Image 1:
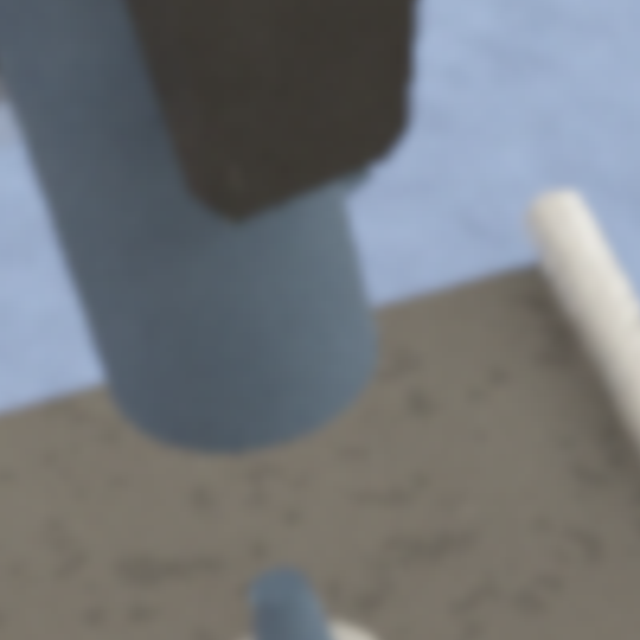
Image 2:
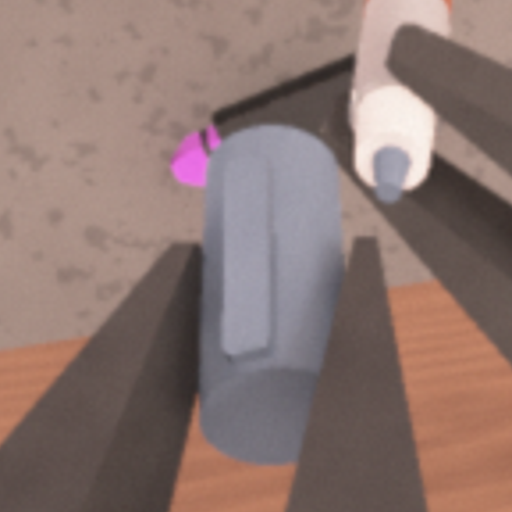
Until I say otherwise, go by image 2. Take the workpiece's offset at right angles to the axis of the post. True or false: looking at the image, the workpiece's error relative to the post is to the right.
False

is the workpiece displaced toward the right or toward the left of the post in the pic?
toward the left

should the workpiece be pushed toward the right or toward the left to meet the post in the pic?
toward the right

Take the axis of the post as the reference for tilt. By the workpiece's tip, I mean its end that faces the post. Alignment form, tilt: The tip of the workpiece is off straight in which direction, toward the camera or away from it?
The tip is off straight by 4.1° toward the camera.

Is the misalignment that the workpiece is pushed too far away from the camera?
No

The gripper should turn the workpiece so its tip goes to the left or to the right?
So the tip goes to the right.

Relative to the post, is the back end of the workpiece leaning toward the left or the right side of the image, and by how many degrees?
Toward the right side, 8.3 degrees

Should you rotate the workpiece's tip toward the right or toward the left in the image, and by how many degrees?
Toward the right, 8.3°
